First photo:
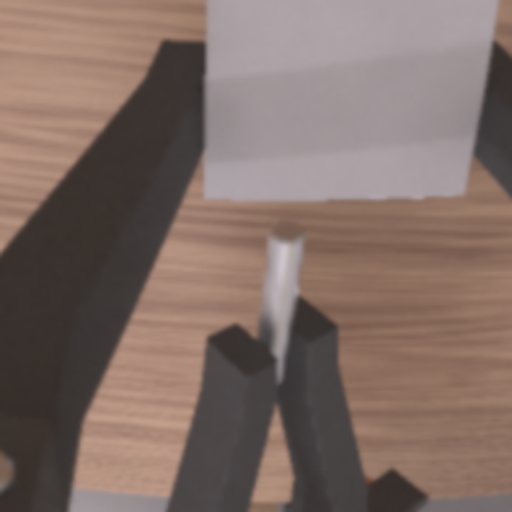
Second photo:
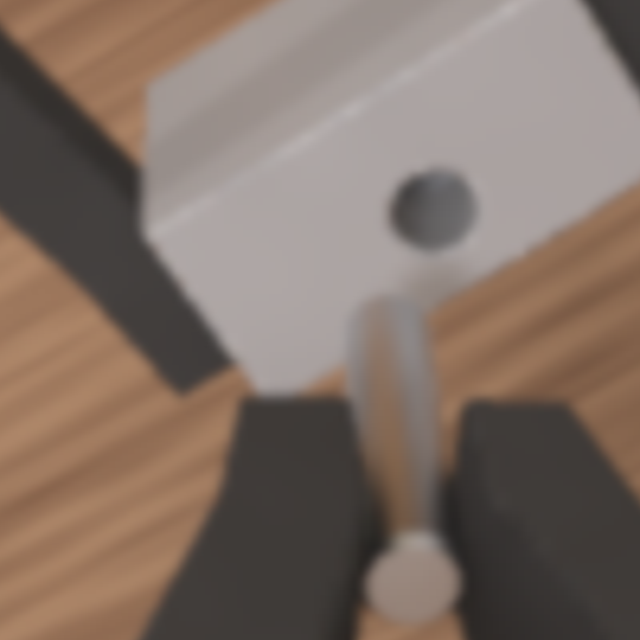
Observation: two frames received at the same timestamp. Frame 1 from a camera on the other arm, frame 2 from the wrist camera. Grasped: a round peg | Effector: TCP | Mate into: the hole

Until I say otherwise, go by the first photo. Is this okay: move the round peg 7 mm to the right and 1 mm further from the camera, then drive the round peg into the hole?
Not yet. Tilt the round peg's tail end 2° to the right and 2° further from the camera, pivoting on its leading end. Then make that move, and guide it straight in.

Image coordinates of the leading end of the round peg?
[288, 230]

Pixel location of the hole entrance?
[333, 157]

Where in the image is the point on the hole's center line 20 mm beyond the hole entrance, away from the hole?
[325, 235]

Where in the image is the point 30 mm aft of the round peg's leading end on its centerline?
[273, 333]

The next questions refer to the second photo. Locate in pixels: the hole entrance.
[435, 212]

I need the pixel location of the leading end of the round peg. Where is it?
[386, 331]

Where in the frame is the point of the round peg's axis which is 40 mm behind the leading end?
[410, 557]

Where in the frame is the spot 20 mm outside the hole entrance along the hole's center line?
[463, 295]

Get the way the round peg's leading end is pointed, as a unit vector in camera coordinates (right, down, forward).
[0.09, -0.21, 0.97]

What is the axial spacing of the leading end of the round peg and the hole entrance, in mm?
18 mm

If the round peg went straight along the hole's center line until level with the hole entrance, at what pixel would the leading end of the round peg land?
[368, 253]

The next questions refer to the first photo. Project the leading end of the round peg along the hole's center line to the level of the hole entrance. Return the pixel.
[293, 157]

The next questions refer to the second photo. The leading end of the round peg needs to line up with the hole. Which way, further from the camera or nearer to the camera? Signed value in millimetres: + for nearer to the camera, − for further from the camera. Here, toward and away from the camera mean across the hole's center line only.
+2

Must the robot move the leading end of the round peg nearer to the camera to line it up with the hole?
yes

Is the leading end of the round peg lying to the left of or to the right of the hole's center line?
left

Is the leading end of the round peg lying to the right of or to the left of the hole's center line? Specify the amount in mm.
left, 7 mm
